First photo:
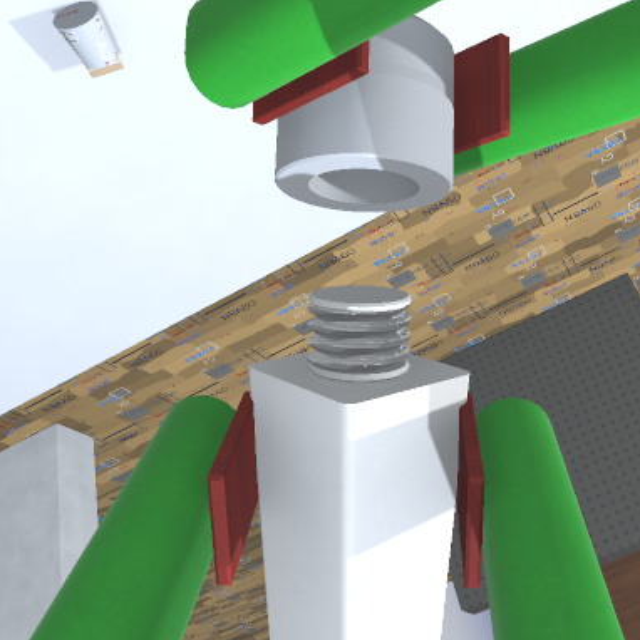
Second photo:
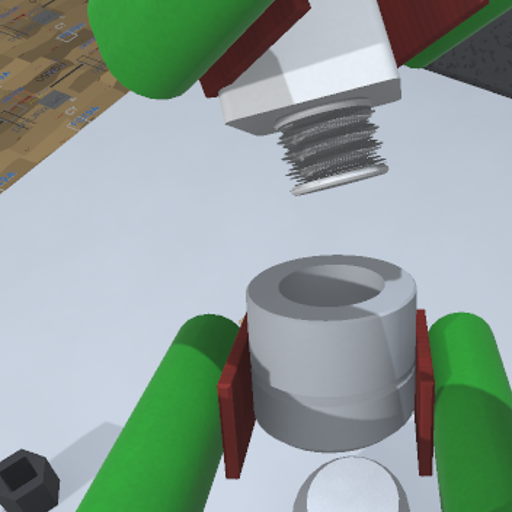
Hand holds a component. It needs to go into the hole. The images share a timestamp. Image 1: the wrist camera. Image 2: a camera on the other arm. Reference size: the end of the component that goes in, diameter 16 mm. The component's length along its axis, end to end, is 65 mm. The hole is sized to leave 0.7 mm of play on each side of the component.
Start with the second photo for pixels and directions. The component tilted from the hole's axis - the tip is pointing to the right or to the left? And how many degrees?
right, 13°
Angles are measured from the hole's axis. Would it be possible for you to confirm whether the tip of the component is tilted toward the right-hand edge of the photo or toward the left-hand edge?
It is tilted toward the right-hand edge.
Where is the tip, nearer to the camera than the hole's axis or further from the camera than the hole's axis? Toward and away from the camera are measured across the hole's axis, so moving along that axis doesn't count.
nearer
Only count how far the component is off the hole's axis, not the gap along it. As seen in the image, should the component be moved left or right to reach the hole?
Left
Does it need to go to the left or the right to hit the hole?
left
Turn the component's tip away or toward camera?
away
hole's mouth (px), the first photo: (364, 187)
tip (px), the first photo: (360, 293)
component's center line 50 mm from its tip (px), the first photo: (355, 598)
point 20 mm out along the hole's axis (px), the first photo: (360, 313)
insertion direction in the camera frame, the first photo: [0.02, -0.98, 0.18]
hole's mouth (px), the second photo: (332, 284)
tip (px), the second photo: (341, 184)
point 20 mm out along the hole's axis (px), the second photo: (328, 165)
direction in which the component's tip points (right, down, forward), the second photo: [0.25, 0.97, 0.06]
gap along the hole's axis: 17.6 mm
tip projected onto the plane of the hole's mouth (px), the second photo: (343, 289)
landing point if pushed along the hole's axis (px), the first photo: (363, 181)
